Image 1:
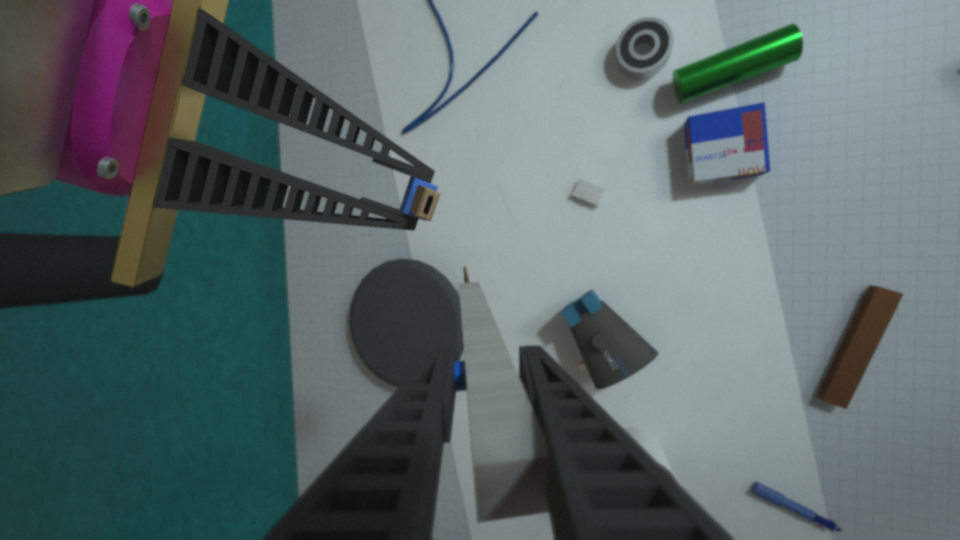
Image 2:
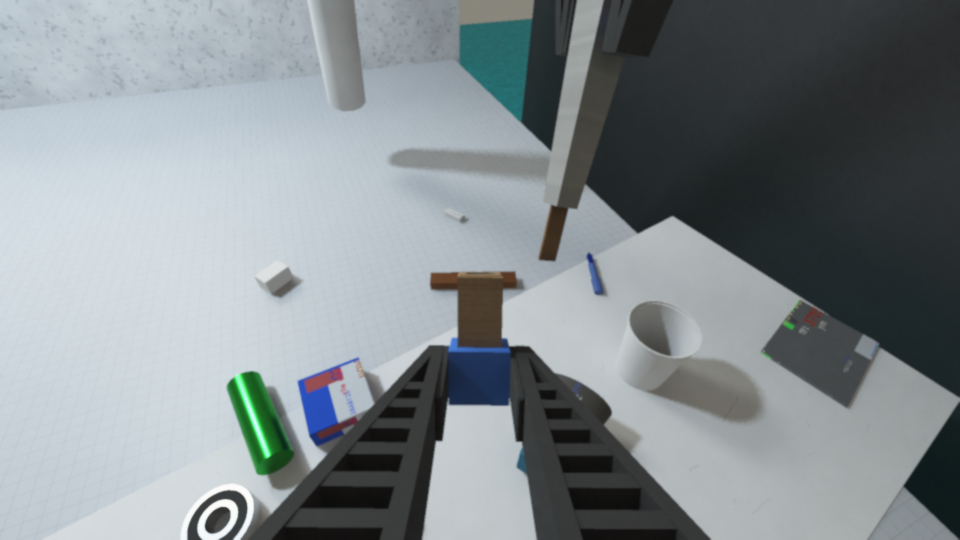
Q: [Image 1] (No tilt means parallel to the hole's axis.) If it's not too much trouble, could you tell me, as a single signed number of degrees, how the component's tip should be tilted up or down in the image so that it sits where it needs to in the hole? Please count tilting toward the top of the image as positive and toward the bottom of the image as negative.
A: -7°

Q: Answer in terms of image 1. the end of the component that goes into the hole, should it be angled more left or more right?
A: left

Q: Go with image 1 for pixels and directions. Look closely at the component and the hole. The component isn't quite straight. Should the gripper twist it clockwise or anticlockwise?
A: clockwise

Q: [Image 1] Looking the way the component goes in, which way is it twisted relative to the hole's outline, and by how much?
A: Counterclockwise, 25°

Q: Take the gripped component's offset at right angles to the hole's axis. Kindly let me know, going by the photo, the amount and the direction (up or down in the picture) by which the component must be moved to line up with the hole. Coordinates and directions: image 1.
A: Up, 20.0 mm

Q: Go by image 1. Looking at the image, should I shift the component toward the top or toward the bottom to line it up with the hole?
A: Shift it toward the top of the image.

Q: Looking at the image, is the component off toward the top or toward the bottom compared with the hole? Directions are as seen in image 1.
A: It's off toward the bottom of the image.

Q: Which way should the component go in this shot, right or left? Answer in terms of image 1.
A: It should go left.

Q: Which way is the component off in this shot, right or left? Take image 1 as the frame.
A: It's off to the right.

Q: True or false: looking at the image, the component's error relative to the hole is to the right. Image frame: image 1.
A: True
